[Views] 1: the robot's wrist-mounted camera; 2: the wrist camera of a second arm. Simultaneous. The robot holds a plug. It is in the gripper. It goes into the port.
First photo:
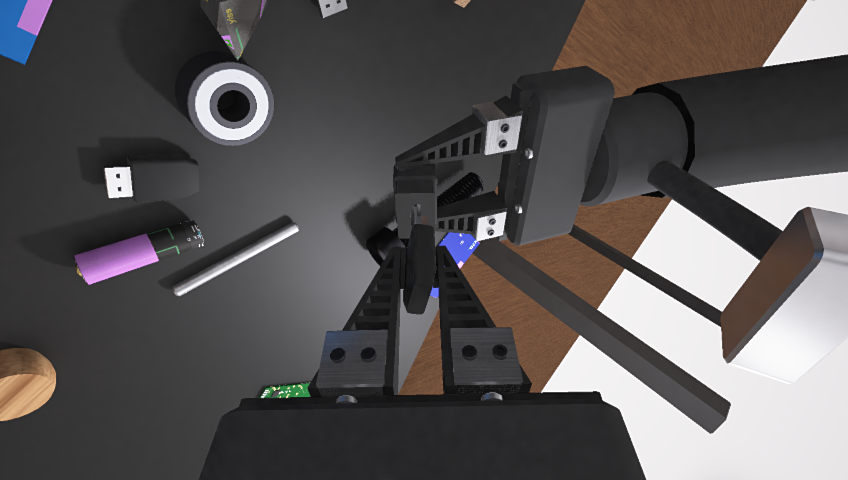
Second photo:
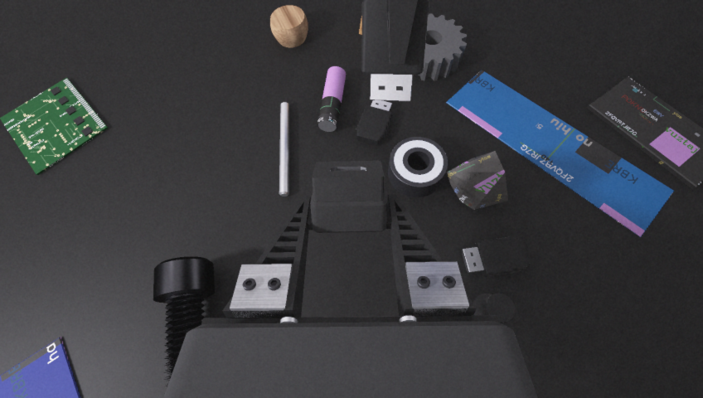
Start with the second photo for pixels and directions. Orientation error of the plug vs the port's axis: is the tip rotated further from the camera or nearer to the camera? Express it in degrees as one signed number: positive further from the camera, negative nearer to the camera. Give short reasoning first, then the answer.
If it were straight, the plug would be seen about 80° from end-on
It's seen about 80° from end-on
Its tail end leans 80 - 80 = 0°
Final answer: 0
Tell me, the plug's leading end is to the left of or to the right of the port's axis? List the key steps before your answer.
Tip at (390, 99), port at (348, 168)
Gap along the axis ≈ 26.5 mm
Pushed straight in, it lands at (388, 169)
Its miss has a component of 40.3 px to the right
Scale that way ≈ 2.54 px/mm
Offset = 40.3 / 2.54 = 15.9 mm
Final answer: Right
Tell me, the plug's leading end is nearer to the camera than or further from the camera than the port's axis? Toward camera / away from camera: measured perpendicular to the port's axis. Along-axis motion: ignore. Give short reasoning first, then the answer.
The second photo: tip at (390, 99), port at (348, 168)
The first photo: tip at (418, 228), port at (415, 216)
Let g be the gap along the axis, d the offset away from the second photo's camera, and s the offset to the right in the second photo
s ≈ 15.9 mm
In the second photo it looks 24.0 mm out along the axis: 0.93 g + 0.36 d - 0.02 s = 24.0
In the first photo it looks 1.1 mm across the axis (right is positive): -1.0 d + 0.02 s = 1.1
Solving: g = 26.5 mm, d = -0.8 mm
Final answer: Nearer
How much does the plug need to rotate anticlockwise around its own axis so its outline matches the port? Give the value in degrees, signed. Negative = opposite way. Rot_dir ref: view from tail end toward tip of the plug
13
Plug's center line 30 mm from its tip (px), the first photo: (419, 286)
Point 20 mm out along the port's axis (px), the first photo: (415, 246)
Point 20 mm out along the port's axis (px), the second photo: (346, 118)
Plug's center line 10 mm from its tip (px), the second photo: (392, 69)
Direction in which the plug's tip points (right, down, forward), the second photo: [0.01, 0.89, 0.45]
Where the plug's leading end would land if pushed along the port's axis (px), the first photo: (418, 188)
